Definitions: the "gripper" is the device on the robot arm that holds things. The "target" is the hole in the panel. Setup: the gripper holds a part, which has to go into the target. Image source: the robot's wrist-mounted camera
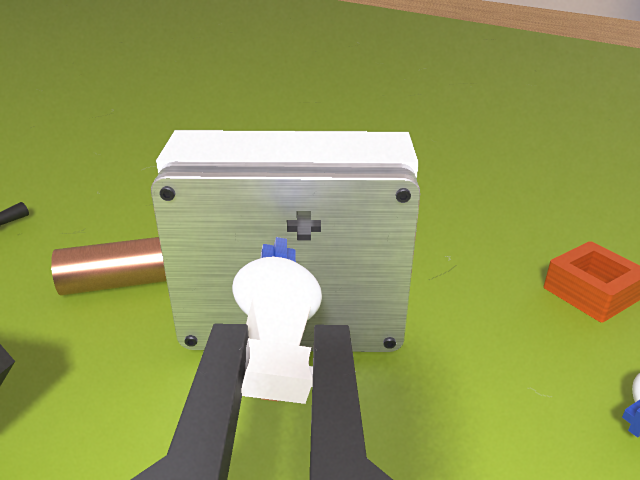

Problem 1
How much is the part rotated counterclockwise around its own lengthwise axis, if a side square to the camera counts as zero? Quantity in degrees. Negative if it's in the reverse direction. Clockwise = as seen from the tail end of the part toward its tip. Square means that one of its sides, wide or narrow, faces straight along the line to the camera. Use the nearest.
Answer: -11
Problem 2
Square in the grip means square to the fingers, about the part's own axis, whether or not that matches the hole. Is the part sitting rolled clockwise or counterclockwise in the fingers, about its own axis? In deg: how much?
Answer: Clockwise, 14°
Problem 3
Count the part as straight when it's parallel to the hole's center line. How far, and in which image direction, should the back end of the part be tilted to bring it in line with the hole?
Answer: 4° to the left
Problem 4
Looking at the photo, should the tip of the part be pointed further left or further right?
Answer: It should be pointed further right.
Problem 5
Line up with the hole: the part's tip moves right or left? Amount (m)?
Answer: Right, 0.007 m
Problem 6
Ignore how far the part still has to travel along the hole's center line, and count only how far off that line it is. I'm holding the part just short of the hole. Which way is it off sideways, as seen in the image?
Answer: Left.
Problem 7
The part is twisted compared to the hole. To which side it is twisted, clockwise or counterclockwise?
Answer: Clockwise
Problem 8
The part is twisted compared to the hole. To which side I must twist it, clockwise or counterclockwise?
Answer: Counterclockwise
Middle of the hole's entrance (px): x=303, y=226
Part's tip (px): x=278, y=250
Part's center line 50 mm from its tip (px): x=276, y=371
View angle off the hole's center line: 31°
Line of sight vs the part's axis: 34°
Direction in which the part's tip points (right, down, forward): [-0.06, -0.54, 0.84]
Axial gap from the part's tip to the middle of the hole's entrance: 0.015 m
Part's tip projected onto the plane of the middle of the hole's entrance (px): x=281, y=225
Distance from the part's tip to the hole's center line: 0.007 m
